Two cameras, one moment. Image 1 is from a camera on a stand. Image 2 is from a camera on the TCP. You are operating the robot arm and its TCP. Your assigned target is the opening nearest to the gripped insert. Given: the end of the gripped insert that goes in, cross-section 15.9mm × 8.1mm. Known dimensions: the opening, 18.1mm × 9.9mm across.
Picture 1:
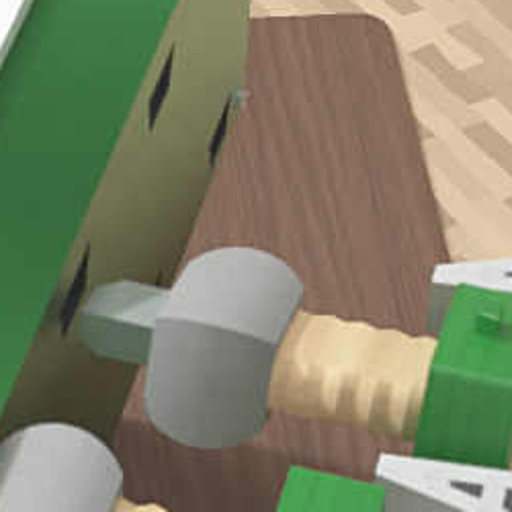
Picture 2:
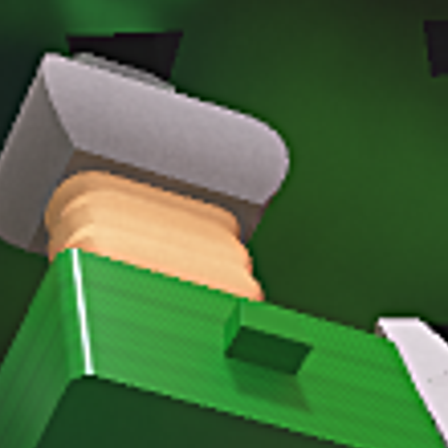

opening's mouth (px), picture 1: (74, 295)
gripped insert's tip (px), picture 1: (86, 314)
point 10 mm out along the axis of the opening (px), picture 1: (131, 308)
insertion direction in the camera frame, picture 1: [-0.97, -0.20, 0.14]
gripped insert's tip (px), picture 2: (110, 78)
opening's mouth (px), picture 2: (124, 61)
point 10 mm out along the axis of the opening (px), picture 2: (132, 96)
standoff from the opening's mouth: 3 mm
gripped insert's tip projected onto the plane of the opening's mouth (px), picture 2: (108, 68)
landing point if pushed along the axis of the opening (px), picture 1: (70, 310)
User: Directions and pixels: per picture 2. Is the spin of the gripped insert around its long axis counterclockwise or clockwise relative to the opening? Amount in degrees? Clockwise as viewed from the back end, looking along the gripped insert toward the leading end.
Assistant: clockwise, 22°
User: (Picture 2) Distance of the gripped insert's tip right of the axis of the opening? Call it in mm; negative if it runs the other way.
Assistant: -3
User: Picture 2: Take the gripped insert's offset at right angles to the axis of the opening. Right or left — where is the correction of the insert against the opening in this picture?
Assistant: Right
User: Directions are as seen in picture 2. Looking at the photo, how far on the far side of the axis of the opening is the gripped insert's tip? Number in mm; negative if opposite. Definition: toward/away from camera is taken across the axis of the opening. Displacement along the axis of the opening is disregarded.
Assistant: 1
